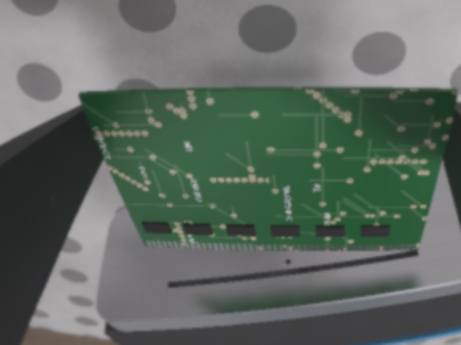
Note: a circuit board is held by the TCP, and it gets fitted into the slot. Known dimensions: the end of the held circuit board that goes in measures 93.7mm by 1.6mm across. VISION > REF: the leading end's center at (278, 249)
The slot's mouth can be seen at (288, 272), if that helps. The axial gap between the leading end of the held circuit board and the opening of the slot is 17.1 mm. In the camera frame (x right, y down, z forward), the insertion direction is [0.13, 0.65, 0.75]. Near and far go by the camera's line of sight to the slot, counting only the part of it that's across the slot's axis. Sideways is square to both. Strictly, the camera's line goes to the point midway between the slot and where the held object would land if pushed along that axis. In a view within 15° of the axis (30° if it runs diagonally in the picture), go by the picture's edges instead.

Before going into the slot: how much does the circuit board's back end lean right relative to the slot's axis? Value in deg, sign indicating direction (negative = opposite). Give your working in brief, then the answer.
Leading end at (278, 249)
50 mm back along its center line: (264, 141)
If it were straight, that would be at (238, 152)
The difference has a component of 29.1 px right
At about 3.92 px/mm, that's 29.1 / 3.92 = 7.4 mm
Its back end leans asin(7.4 / 50) = 9° that way, so its leading end points left
Answer: 9

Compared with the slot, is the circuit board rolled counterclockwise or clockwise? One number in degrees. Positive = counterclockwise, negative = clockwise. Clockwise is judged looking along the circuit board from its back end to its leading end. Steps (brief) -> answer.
Across its leading end, its midline runs from (151, 245) to (411, 248)
Matched to the slot, that would run from (150, 254) to (409, 239)
So it's rolled about 5° clockwise
Answer: -5

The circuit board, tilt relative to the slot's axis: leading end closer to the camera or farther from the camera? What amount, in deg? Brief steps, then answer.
If it were straight, the circuit board would be seen about 32° from end-on
It's seen about 33° from end-on
Its back end leans 33 - 32 = 1° farther from the camera, so its leading end points closer to the camera
Answer: 1° closer

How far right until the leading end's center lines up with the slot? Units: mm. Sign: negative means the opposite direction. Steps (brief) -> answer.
Leading end at (278, 249), slot at (288, 272)
Gap along the axis ≈ 17.1 mm
Pushed straight in, it lands at (288, 272)
Its miss has a component of 0.3 px left
Scale that way ≈ 2.75 px/mm
Offset = 0.3 / 2.75 = 0.1 mm
Answer: 0.1
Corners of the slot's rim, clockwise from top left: (171, 281), (414, 250), (415, 256), (170, 288)
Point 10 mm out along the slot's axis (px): (283, 259)
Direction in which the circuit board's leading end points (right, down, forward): [0.00, 0.71, 0.71]
